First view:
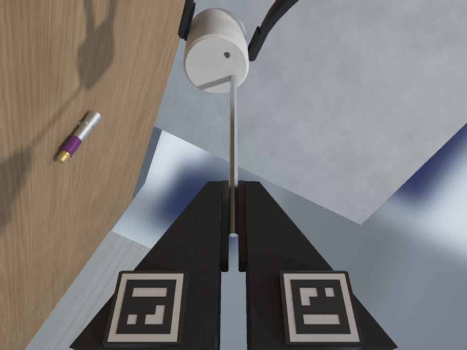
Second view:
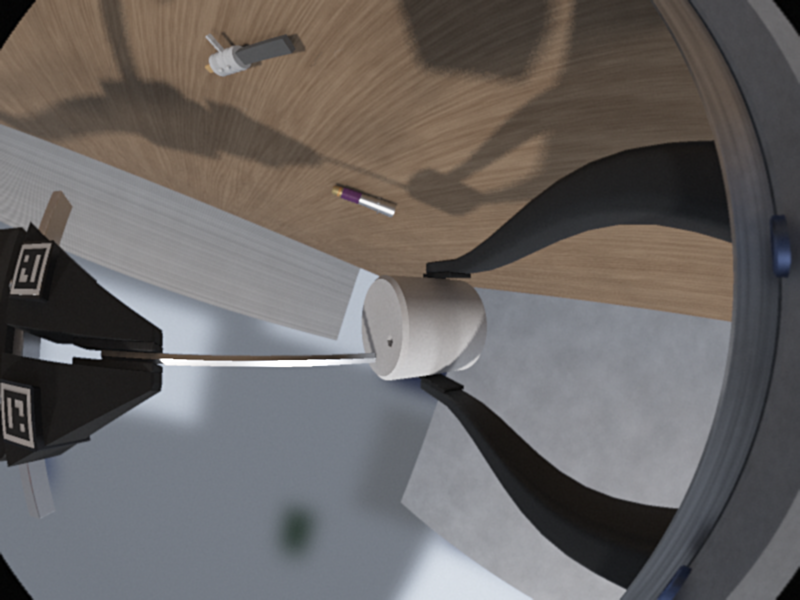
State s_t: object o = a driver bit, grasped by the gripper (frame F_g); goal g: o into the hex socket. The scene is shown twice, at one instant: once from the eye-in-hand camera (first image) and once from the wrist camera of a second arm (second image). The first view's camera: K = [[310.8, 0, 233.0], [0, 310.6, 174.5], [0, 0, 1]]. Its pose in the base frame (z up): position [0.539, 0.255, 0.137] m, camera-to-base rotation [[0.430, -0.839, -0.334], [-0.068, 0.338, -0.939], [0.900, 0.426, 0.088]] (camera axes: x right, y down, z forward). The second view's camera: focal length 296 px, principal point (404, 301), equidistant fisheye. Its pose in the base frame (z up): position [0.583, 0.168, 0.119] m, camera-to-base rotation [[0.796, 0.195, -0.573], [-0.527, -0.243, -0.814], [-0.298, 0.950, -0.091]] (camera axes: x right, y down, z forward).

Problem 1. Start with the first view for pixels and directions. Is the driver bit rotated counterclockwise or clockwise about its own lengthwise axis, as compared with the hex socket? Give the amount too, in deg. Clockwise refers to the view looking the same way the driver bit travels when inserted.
Can't tell exactly from this view: probably between 8 degrees clockwise and 27 degrees counterclockwise. I'd look again from closer, or from another side.

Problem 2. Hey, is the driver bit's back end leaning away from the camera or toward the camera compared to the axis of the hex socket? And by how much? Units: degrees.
away, 2 degrees

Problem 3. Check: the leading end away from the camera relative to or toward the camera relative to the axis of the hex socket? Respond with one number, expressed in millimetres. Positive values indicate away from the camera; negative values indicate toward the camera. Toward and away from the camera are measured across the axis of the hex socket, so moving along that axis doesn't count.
11.4

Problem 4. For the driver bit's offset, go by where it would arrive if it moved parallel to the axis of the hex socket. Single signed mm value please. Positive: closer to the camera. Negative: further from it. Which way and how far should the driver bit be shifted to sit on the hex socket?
11.4

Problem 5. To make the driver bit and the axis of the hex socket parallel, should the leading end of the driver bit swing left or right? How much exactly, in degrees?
left, 2 degrees
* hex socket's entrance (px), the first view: (226, 55)
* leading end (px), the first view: (233, 77)
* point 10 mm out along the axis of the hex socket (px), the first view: (227, 66)
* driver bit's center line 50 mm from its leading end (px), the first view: (233, 154)
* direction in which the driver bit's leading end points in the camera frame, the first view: [0.00, -0.79, 0.61]
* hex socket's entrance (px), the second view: (390, 341)
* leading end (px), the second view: (374, 357)
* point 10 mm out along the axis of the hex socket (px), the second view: (355, 342)
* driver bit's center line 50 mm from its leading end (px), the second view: (205, 360)
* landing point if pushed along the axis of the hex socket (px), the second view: (375, 357)
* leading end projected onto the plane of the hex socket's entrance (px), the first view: (233, 77)

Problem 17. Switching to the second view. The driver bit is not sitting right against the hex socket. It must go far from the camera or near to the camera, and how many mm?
Near to the camera, by 10.9 mm.

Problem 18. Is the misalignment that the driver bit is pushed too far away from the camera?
Yes
